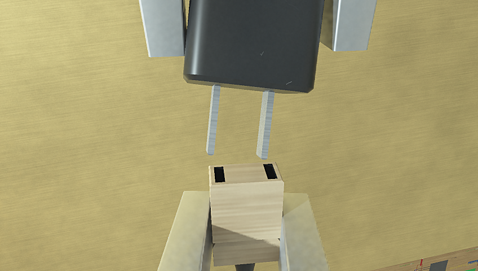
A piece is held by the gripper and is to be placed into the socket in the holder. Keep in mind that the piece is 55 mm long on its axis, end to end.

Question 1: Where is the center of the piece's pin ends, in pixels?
[235, 155]
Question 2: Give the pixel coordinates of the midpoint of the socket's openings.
[244, 172]
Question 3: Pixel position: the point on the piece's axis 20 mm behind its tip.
[244, 72]
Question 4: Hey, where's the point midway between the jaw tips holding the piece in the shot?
[255, 44]
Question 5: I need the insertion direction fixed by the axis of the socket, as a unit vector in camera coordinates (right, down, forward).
[0.01, 0.90, 0.44]
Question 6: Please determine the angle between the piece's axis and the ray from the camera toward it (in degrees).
82
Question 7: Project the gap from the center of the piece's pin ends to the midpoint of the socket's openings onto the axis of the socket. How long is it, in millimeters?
4.9 mm
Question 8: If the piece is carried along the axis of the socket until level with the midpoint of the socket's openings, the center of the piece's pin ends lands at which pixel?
[235, 173]
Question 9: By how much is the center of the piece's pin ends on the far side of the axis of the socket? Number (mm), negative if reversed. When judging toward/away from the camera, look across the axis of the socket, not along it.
-0.2
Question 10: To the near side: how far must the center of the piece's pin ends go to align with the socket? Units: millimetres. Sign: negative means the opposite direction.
-0.2
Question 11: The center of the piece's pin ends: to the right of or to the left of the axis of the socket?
left
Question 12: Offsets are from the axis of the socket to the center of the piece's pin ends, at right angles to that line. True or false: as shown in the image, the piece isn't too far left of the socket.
False
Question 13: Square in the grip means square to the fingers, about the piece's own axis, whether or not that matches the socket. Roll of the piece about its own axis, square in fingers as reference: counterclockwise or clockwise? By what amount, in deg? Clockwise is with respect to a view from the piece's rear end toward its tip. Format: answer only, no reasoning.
3° counterclockwise
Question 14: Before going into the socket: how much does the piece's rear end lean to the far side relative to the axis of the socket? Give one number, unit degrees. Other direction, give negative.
21
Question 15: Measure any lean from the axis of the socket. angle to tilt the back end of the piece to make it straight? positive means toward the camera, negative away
+21°
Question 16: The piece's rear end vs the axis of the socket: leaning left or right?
right
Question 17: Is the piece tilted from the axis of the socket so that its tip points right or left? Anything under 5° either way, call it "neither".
left
